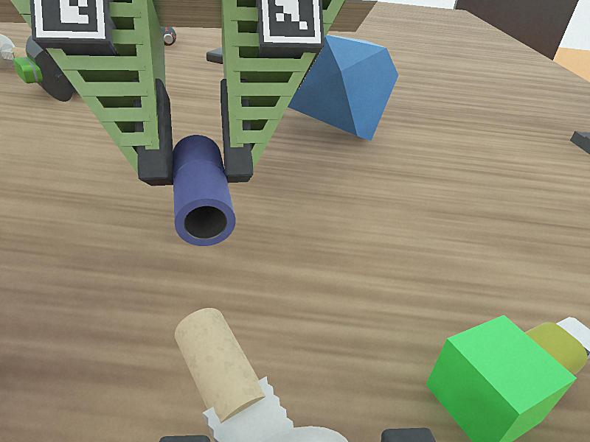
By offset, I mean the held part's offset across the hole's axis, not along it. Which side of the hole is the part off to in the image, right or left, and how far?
Left, 4.0 mm

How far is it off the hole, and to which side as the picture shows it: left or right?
4.0 mm to the left

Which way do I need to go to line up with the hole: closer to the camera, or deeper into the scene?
Closer to the camera.

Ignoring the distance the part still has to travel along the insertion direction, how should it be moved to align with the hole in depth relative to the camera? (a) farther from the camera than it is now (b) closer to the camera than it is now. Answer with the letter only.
b

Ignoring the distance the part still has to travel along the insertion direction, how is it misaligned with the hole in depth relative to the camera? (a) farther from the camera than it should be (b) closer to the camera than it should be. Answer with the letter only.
a

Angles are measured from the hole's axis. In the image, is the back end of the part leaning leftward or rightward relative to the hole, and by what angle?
Rightward, 18°

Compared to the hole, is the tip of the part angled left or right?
Left.

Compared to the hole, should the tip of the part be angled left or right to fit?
Right.

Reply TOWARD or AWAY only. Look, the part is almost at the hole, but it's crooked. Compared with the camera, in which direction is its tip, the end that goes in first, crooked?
TOWARD

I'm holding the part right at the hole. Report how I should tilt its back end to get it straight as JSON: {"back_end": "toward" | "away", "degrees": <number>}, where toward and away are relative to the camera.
{"back_end": "toward", "degrees": 7}
